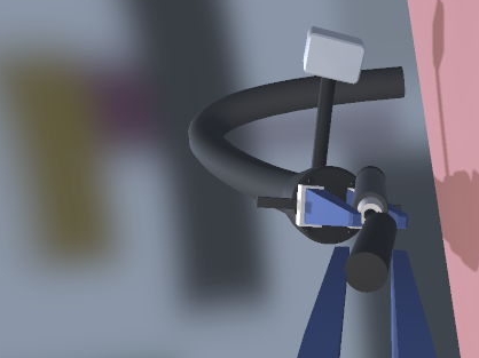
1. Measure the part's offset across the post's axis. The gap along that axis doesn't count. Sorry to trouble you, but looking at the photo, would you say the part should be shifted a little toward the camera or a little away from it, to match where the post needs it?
toward
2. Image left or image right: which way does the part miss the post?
Image right
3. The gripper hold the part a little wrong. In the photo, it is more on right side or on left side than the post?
Right side
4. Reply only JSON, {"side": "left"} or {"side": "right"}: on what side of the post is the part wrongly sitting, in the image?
{"side": "right"}
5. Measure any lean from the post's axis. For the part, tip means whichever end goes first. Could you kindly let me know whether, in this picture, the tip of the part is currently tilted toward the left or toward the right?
The tip is tilted toward the right.
